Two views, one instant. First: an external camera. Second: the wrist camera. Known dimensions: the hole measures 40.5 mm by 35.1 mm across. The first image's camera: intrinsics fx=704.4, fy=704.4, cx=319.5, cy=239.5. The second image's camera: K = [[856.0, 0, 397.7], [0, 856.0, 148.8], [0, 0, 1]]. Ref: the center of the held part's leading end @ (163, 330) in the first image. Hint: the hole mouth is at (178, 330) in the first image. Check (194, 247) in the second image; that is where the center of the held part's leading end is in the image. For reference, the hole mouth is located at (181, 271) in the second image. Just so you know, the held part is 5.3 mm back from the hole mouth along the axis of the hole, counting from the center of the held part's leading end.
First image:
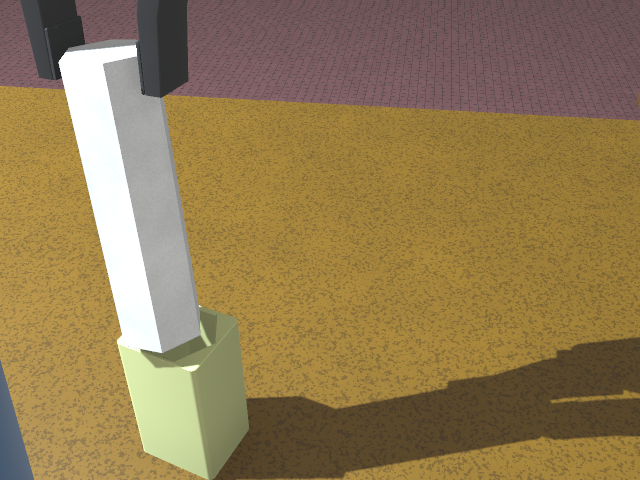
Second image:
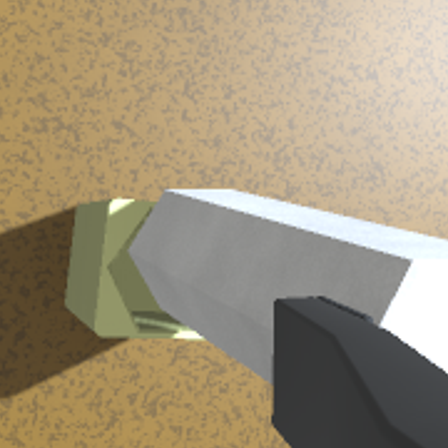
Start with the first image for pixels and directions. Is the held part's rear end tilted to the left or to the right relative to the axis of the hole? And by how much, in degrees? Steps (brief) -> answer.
Leading end at (163, 330)
50 mm back along its center line: (145, 237)
If it were straight, that would be at (147, 246)
The difference has a component of 1.0 px to the left
At about 2.34 px/mm, that's 1.0 / 2.34 = 0.4 mm
Its rear end leans asin(0.4 / 50) = 0° that way
Answer: 0°
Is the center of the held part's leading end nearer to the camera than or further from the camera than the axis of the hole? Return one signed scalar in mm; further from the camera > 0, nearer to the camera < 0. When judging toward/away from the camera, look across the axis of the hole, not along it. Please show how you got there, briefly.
The first image: leading end at (163, 330), hole at (178, 330)
The second image: leading end at (194, 247), hole at (181, 271)
Let g be the gap along the axis, d the offset away from the first image's camera, and s the offset to the right in the first image
s ≈ -6.6 mm
In the first image it looks 1.2 mm out along the axis: 0.74 g + 0.67 d + 0.01 s = 1.2
In the second image it looks -7.7 mm across the axis (down is positive): 0.61 d + 0.8 s = -7.7
Solving: g = 5.3 mm, d = -4.0 mm
Answer: -4.0
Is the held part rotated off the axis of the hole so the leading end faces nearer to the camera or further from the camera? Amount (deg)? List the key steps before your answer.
Leading end at (163, 330)
50 mm back along its center line: (145, 237)
If it were straight, that would be at (147, 246)
The difference has a component of 9.9 px further from the camera
At about 1.29 px/mm, that's 9.9 / 1.29 = 7.7 mm
Its rear end leans asin(7.7 / 50) = 9° that way, so its leading end points nearer to the camera
Answer: 9° nearer
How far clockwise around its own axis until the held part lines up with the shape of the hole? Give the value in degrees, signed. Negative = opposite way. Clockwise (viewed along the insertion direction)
+6
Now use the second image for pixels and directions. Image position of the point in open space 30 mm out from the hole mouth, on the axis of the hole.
(206, 277)
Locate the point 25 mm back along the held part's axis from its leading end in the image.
(225, 260)
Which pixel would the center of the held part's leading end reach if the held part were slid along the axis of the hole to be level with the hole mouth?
(190, 246)
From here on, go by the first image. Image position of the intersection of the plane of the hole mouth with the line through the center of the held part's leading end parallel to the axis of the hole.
(165, 338)
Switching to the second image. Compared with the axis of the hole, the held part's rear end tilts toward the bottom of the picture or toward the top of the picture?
Down
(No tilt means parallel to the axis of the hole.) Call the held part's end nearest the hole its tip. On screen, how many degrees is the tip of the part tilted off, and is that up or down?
7°, up
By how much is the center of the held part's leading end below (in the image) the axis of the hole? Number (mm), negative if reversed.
-7.3
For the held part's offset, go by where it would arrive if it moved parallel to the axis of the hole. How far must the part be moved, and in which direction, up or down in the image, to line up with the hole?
7.3 mm down
